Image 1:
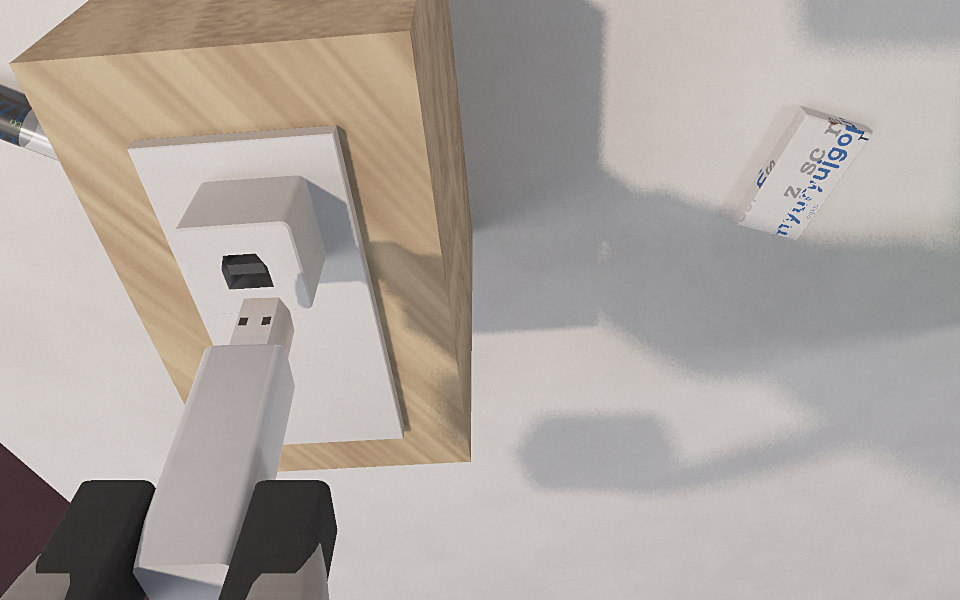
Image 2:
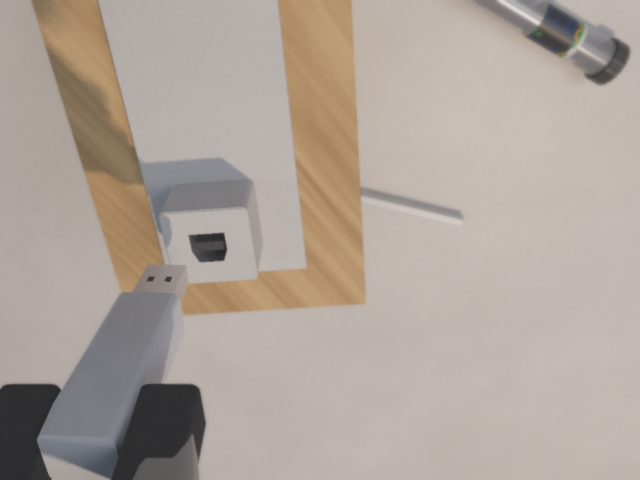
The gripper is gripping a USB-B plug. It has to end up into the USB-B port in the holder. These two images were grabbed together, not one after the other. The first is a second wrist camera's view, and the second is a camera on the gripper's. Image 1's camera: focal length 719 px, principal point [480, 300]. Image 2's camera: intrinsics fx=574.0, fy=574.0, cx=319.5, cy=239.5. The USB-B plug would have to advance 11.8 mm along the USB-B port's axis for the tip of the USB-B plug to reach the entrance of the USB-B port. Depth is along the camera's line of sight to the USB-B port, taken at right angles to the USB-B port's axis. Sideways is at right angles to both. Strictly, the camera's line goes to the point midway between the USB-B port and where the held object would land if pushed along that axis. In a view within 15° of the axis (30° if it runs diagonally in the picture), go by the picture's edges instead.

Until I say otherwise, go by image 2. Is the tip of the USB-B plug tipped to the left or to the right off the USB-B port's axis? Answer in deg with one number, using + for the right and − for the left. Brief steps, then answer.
Tip at [169, 278]
30 mm back along its center line: [121, 377]
If it were straight, that would be at [128, 379]
The difference has a component of 7.2 px to the left
At about 6.2 px/mm, that's 7.2 / 6.2 = 1.2 mm
Its rear end leans asin(1.2 / 30) = 2° that way, so its tip points to the right
Final answer: 2
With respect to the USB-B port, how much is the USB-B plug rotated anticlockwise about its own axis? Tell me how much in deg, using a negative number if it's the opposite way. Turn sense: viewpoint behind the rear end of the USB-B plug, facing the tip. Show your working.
Across its tip, its midline runs from [150, 278] to [188, 279]
Matched to the USB-B port, that would run from [151, 279] to [188, 277]
So it's rolled about 5° clockwise
Final answer: -5
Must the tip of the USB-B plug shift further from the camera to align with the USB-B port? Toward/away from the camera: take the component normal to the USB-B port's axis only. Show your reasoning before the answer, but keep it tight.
Image 2: tip at [169, 278], USB-B port at [209, 247]
Image 1: tip at [266, 313], USB-B port at [245, 271]
Let g be the gap along the axis, d the offset away from image 2's camera, and s the offset to the right in image 2
s ≈ -5.7 mm
In image 2 it looks 8.7 mm out along the axis: 0.54 g + 0.84 d + 0.03 s = 8.7
In image 1 it looks 5.2 mm out along the axis: 0.66 g - 0.75 d + 0.06 s = 5.2
Solving: g = 11.8 mm, d = 3.0 mm
Final answer: No
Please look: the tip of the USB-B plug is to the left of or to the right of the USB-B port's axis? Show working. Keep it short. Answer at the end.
Tip at [169, 278], USB-B port at [209, 247]
Gap along the axis ≈ 11.8 mm
Pushed straight in, it lands at [181, 249]
Its miss has a component of 25.3 px to the left
Scale that way ≈ 4.45 px/mm
Offset = 25.3 / 4.45 = 5.7 mm
Final answer: Left
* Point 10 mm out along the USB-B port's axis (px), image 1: [230, 308]
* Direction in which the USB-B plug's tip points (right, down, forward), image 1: [-0.04, -0.65, 0.76]
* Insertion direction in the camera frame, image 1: [0.00, -0.65, 0.76]
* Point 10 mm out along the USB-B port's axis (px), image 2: [201, 271]
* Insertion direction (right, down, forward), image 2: [0.00, -0.50, 0.87]
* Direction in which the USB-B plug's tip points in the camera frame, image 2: [0.04, -0.49, 0.87]
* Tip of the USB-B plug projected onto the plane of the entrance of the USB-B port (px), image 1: [281, 269]
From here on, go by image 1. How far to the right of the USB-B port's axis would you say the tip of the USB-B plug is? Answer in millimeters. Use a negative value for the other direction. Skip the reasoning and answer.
5.5
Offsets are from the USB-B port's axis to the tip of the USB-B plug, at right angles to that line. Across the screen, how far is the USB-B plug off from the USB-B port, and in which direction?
5.5 mm to the right
